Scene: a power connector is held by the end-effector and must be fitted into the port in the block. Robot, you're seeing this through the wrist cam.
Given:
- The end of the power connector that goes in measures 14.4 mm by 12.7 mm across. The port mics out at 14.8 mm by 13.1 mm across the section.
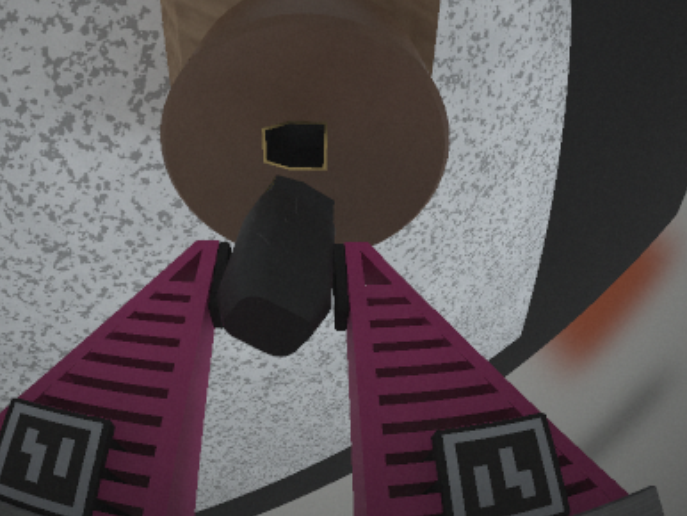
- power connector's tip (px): (293, 203)
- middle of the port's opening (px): (294, 146)
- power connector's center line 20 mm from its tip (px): (282, 255)
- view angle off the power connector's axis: 31°
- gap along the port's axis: 15.6 mm
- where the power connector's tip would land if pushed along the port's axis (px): (296, 165)
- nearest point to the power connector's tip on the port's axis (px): (291, 183)

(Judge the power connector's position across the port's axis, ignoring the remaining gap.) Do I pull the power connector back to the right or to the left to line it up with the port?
left

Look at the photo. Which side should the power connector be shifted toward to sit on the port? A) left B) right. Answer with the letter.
A

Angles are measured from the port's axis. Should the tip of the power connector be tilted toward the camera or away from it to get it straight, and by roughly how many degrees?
Toward the camera, 9°

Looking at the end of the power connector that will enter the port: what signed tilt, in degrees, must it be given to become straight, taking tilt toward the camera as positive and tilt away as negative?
9°

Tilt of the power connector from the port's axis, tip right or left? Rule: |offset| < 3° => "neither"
right

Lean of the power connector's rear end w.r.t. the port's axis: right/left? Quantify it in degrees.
4° left

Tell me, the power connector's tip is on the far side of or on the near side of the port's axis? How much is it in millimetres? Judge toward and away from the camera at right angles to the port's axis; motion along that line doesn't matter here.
6.0 mm to the far side

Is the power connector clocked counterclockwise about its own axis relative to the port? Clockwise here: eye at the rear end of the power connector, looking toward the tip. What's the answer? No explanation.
no

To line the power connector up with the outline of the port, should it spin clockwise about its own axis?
no
